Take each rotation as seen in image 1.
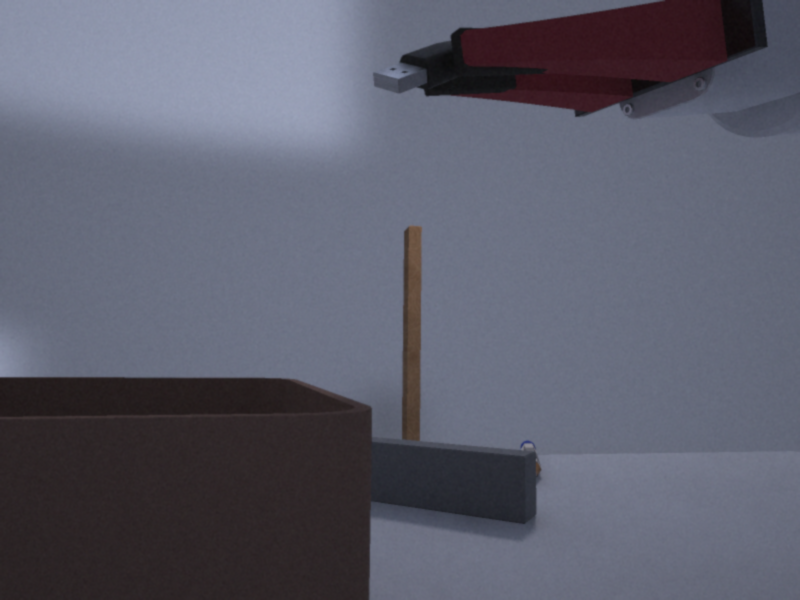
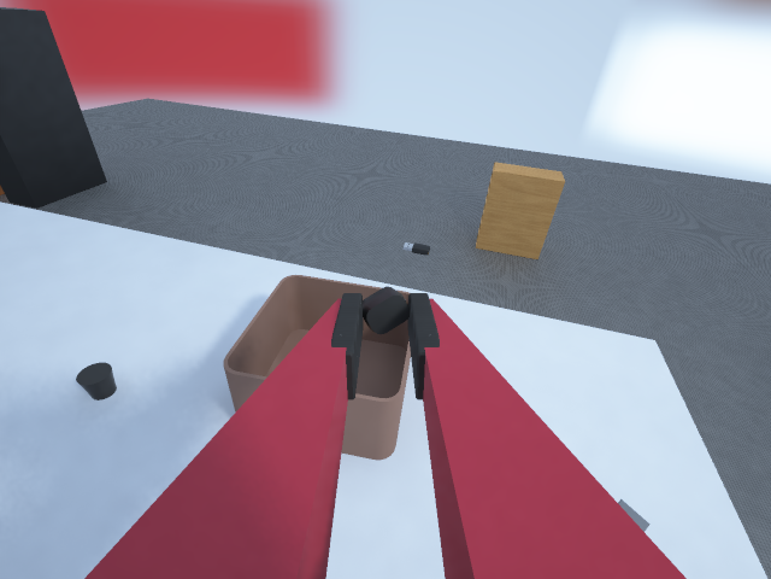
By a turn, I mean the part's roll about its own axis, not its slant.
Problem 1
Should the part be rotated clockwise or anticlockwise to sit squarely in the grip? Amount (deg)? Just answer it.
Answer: Anticlockwise, 31 deg
